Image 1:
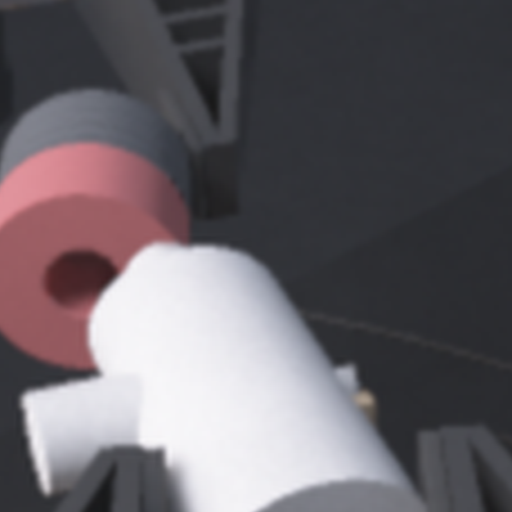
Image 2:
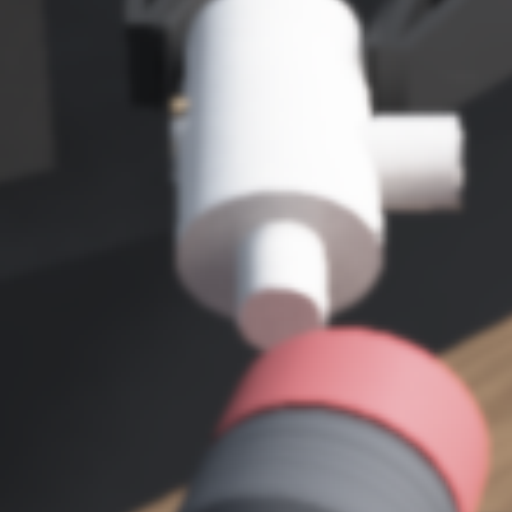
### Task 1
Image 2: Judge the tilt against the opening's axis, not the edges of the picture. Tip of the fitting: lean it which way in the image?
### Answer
Left
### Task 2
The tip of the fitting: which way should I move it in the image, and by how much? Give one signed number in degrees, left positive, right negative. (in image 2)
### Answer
17°
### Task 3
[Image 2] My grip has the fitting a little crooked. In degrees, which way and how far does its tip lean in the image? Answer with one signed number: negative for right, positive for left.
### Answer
-17°
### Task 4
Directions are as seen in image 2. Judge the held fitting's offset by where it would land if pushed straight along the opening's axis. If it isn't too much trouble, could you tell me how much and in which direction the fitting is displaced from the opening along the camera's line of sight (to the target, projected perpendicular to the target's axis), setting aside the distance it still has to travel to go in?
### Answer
2.3 mm toward the camera
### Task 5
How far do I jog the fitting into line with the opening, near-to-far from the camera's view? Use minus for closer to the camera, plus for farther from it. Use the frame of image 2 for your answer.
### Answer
+2.3 mm
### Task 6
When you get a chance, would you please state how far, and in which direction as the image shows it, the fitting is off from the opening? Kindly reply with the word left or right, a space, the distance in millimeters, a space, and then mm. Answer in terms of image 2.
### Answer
left 10.6 mm
